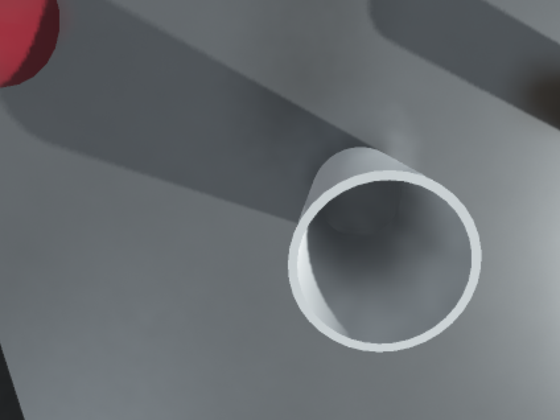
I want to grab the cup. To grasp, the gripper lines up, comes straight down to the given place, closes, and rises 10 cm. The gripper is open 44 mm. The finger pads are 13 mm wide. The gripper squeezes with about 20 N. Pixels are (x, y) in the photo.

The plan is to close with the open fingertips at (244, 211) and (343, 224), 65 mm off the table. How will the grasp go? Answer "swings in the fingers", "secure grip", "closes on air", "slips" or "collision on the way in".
secure grip
